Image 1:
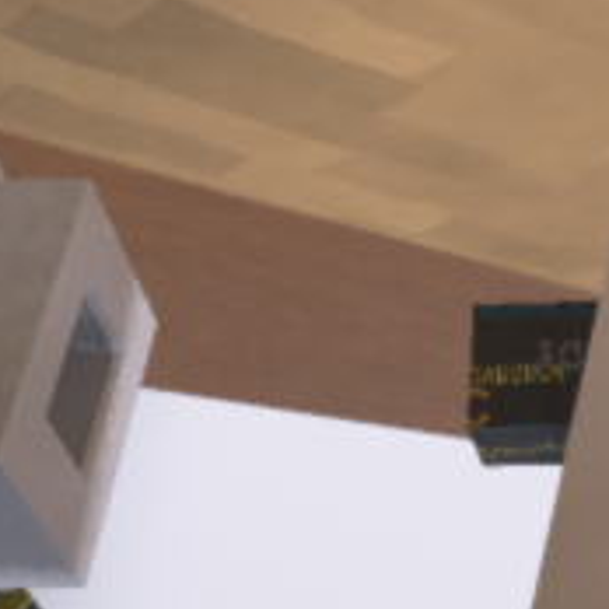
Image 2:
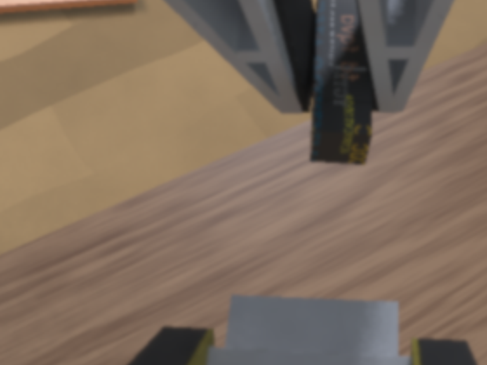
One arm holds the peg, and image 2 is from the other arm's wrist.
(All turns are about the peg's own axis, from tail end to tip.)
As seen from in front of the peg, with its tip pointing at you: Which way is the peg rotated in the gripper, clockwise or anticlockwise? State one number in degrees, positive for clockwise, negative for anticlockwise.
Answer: 12
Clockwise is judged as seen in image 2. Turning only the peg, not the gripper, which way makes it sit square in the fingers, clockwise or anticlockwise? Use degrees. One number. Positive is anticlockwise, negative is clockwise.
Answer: 12
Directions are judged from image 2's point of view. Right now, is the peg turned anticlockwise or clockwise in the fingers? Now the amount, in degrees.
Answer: 12 deg clockwise
